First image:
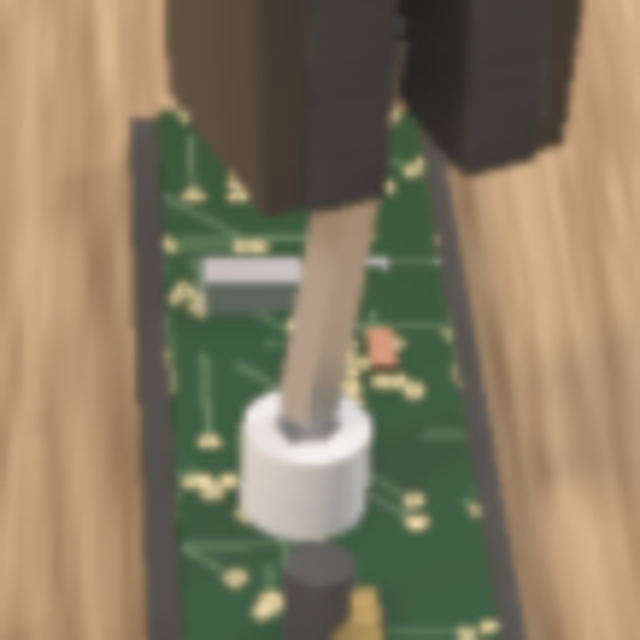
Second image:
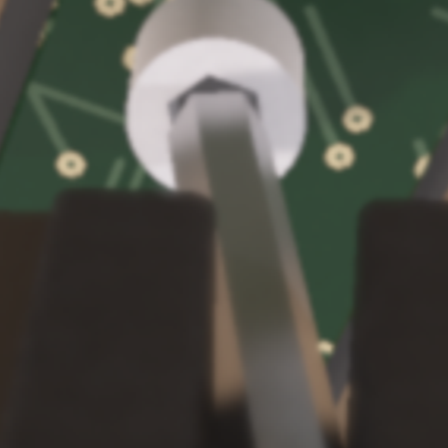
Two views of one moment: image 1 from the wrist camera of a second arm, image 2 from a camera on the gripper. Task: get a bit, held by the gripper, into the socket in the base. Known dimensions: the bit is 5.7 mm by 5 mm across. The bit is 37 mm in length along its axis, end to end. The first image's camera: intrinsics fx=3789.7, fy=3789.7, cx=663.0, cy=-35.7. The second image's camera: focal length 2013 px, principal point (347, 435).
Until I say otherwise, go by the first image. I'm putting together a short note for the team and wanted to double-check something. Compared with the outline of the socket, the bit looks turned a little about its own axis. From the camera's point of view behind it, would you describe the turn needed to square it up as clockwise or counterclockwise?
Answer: Clockwise
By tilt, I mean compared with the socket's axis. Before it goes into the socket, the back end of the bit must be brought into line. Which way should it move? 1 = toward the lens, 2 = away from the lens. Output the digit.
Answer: 1
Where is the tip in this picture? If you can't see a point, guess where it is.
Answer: (307, 410)
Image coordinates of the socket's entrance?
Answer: (307, 425)
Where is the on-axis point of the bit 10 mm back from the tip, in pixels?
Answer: (326, 309)
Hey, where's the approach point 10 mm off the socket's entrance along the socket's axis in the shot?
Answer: (313, 325)
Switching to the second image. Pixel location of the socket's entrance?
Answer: (216, 121)
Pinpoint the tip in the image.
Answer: (216, 130)
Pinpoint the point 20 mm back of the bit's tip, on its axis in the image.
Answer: (252, 313)
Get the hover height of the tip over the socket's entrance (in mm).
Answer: 1.4 mm
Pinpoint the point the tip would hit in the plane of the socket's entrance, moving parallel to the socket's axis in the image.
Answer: (216, 119)
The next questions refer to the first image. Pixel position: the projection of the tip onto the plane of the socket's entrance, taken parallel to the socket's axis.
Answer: (307, 424)
